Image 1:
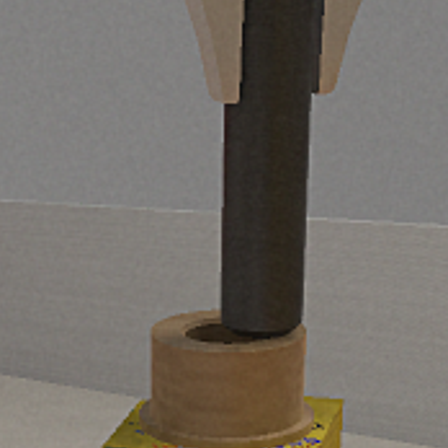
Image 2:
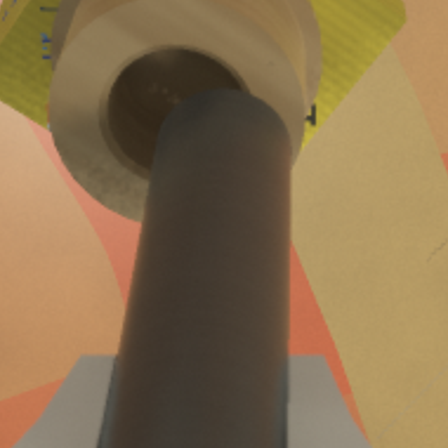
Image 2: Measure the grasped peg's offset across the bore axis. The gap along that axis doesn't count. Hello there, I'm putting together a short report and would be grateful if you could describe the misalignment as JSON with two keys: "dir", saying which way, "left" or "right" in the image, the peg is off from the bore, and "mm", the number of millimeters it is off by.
{"dir": "right", "mm": 5.6}
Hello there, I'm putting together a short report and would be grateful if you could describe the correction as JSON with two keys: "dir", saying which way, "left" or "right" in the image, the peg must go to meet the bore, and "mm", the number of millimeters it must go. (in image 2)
{"dir": "left", "mm": 5.6}
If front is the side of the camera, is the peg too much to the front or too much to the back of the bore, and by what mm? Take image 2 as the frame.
Too much to the back, 2.2 mm.
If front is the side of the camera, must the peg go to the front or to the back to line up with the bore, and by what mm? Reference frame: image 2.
To the front, 2.2 mm.
